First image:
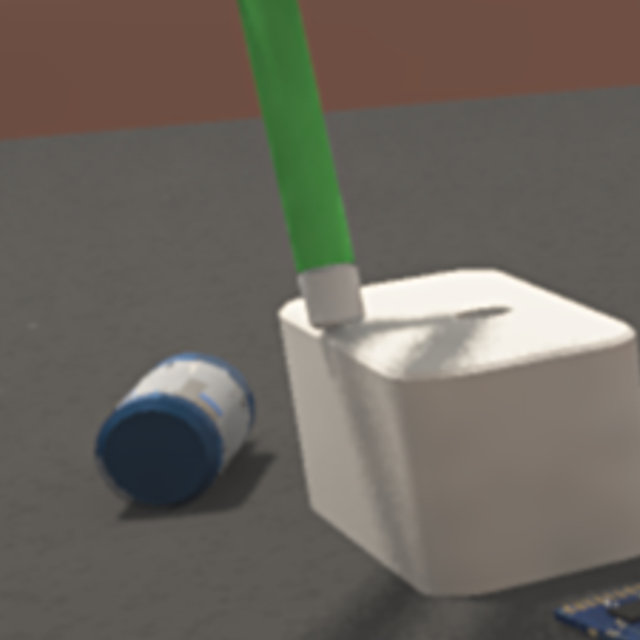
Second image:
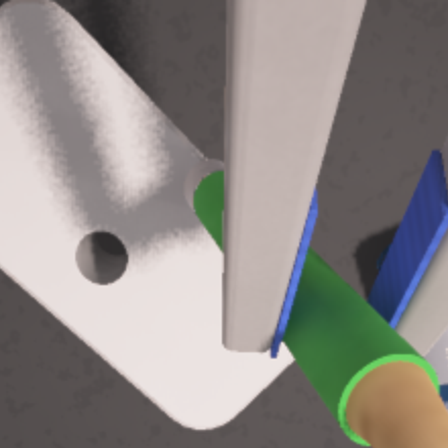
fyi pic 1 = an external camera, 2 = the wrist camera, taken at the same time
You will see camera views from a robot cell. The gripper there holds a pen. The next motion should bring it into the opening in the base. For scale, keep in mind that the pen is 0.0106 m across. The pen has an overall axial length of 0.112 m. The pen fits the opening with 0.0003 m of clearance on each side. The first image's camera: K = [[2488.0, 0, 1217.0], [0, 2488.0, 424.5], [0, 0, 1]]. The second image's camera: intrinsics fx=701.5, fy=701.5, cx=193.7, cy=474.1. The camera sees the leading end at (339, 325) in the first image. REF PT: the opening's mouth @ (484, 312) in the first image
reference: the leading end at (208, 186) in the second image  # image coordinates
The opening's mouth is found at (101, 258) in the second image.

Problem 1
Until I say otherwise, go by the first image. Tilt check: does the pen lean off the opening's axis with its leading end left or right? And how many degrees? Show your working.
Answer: Leading end at (339, 325)
50 mm back along its center line: (281, 64)
If it were straight, that would be at (297, 61)
The difference has a component of 18.0 px left
At about 5.69 px/mm, that's 18.0 / 5.69 = 3.2 mm
Its rear end leans asin(3.2 / 50) = 4° that way, so its leading end points right
Answer: 4° right
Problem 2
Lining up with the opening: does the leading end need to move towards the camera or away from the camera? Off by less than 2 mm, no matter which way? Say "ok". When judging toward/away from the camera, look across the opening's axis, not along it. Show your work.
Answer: Leading end at (339, 325), opening at (484, 312)
Gap along the axis ≈ 1.1 mm
Pushed straight in, it lands at (340, 331)
Its miss has a component of 0.9 px towards the camera
Scale that way ≈ 1.04 px/mm
Offset = 0.9 / 1.04 = 0.9 mm
Answer: ok
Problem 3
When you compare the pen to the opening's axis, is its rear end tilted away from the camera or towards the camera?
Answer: away
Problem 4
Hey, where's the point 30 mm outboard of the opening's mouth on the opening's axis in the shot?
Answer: (462, 159)
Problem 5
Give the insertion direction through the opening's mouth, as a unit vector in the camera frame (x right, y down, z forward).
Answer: [0.06, 0.96, 0.27]
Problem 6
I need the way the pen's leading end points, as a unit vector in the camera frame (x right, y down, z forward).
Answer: [0.19, 0.98, 0.08]
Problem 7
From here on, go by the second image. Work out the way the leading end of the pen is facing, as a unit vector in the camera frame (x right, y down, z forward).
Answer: [-0.19, -0.57, 0.80]
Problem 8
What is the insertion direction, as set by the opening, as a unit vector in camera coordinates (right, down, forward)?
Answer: [-0.02, -0.44, 0.90]
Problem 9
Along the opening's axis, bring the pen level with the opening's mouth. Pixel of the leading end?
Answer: (208, 185)
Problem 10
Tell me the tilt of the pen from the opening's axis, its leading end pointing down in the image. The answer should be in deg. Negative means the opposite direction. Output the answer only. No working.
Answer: -9
